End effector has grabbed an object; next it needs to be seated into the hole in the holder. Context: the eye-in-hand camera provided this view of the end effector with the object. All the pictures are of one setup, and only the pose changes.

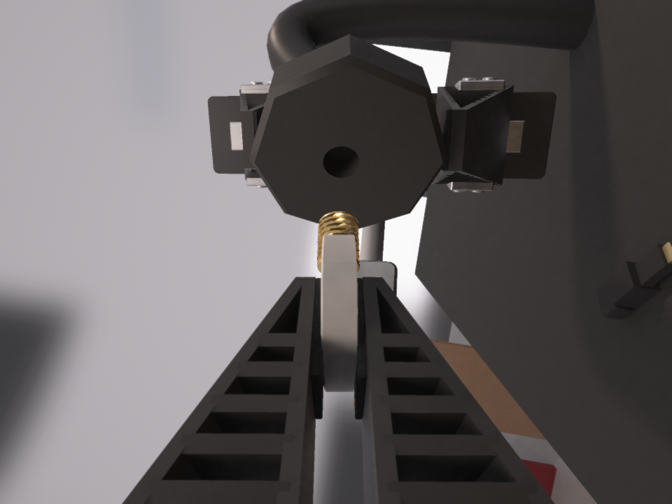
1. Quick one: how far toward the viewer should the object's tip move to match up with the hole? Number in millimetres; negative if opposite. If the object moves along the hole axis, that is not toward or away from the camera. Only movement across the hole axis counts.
1.8
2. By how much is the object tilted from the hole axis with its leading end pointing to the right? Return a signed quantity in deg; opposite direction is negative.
0
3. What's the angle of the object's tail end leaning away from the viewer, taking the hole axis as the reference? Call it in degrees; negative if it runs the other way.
6
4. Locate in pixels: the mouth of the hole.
(341, 162)
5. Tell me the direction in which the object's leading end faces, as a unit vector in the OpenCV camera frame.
[0.00, -0.79, 0.62]
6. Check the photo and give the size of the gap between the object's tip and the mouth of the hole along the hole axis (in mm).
24.2

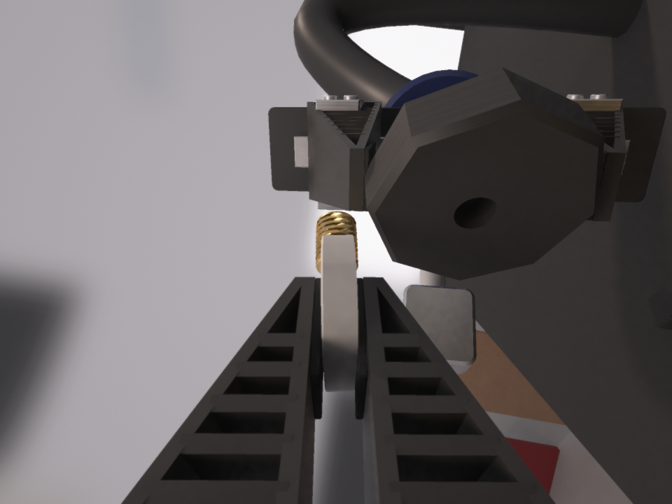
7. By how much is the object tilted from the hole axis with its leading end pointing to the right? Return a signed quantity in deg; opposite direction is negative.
-1
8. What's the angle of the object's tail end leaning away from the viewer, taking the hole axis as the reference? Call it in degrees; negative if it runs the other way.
4
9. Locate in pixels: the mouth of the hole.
(475, 213)
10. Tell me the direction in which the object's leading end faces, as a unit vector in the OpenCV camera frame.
[-0.02, -0.79, 0.61]
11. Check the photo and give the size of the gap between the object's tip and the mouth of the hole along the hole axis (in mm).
2.2

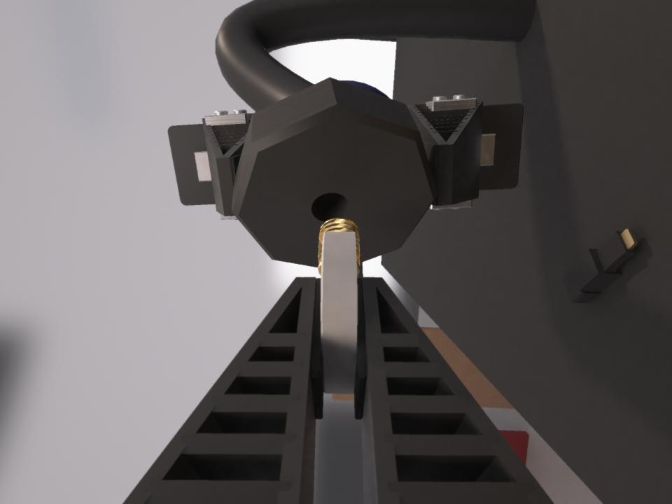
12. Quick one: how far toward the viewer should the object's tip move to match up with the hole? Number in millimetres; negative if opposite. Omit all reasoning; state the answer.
-1.7
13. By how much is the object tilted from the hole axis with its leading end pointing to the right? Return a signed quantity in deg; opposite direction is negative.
7
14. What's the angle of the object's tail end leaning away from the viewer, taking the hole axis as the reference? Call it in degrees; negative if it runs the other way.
-2
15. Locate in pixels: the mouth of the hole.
(330, 207)
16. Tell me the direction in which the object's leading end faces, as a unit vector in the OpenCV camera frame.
[0.01, -0.71, 0.70]
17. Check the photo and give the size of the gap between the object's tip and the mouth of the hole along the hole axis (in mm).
11.3

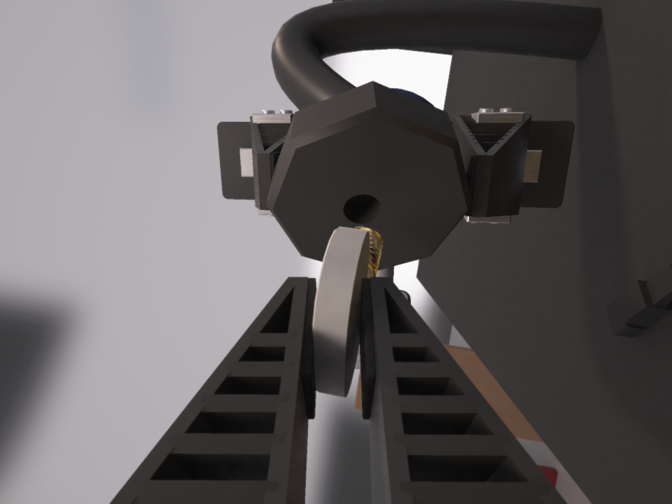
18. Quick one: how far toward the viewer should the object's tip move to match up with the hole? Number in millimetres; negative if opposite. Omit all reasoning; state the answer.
0.0
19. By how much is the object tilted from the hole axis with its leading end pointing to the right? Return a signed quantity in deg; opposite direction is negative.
12
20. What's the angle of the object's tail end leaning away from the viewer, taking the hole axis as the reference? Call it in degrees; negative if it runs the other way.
-8
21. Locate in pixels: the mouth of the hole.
(362, 209)
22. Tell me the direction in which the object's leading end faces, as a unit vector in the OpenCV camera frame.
[0.22, -0.61, 0.76]
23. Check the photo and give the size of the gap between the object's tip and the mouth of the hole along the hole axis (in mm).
12.4

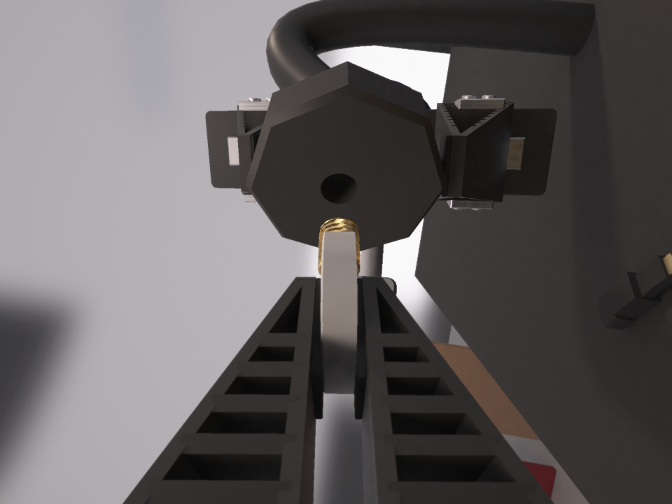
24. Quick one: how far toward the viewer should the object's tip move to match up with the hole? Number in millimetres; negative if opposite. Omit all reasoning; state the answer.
0.0
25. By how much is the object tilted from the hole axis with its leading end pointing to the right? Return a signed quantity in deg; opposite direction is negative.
0
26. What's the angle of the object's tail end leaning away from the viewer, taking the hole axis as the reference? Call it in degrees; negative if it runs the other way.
0
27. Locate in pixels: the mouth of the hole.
(339, 189)
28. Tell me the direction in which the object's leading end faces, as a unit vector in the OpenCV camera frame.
[0.01, -0.71, 0.70]
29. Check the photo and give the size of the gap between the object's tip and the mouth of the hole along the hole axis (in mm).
17.4

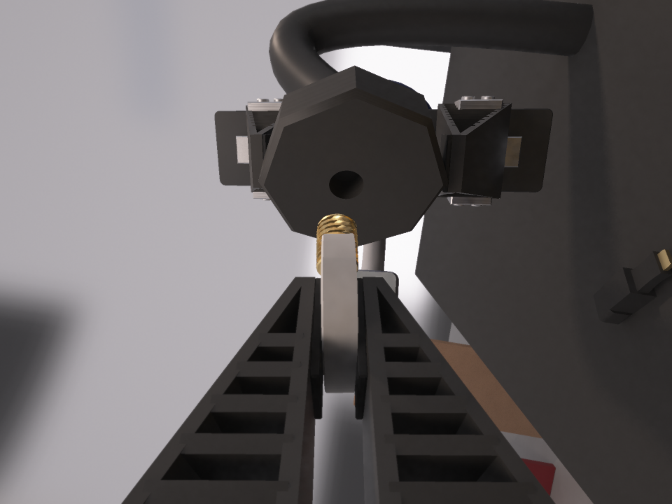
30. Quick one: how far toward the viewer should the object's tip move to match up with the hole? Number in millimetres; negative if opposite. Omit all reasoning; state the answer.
-5.2
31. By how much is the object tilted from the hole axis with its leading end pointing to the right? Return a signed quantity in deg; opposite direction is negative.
-1
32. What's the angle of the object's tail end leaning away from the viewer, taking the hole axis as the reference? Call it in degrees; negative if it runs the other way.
3
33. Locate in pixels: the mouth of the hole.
(346, 185)
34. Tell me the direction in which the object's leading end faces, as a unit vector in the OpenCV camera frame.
[-0.01, -0.76, 0.65]
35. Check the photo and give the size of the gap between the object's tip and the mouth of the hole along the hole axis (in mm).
24.4

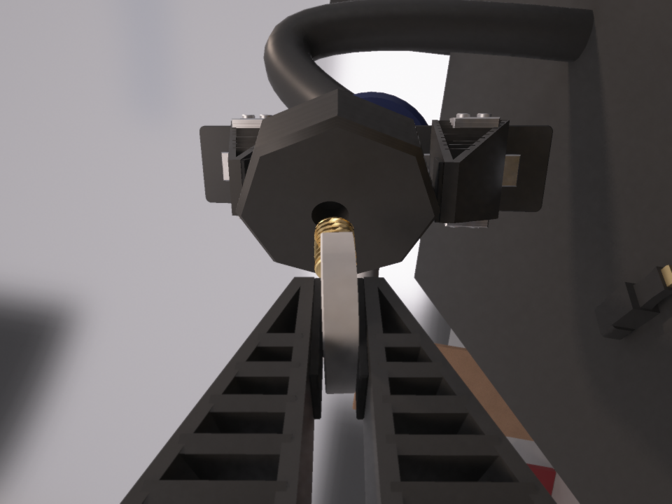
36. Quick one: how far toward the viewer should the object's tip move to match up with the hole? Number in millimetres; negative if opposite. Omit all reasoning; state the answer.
-4.7
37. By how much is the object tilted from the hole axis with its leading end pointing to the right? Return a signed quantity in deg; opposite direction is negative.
-2
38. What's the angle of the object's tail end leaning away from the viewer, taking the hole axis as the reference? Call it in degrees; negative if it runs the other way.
1
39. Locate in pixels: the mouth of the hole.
(330, 216)
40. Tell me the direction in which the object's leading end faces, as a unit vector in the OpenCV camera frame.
[-0.03, -0.72, 0.69]
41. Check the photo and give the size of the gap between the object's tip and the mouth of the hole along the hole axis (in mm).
11.0

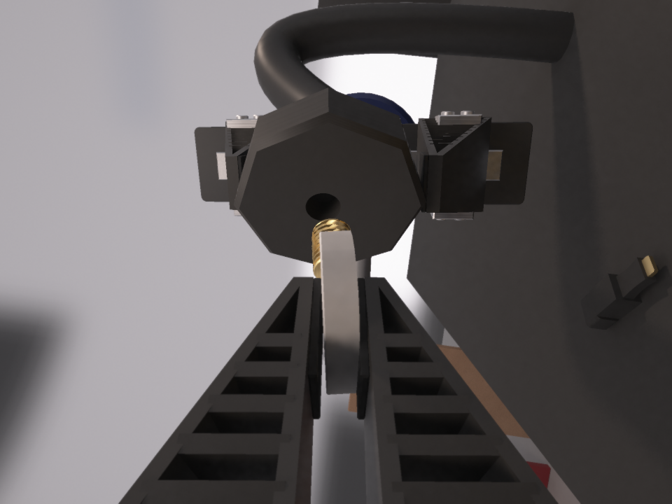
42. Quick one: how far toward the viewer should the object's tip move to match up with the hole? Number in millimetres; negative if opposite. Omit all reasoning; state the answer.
-6.7
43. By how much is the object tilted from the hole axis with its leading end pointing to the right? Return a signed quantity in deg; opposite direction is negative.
-2
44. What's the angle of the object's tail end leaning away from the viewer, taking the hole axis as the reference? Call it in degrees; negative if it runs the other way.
-1
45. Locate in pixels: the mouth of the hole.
(323, 207)
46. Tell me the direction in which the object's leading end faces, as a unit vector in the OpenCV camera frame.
[-0.06, -0.70, 0.71]
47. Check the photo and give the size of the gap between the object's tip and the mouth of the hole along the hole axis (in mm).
18.4
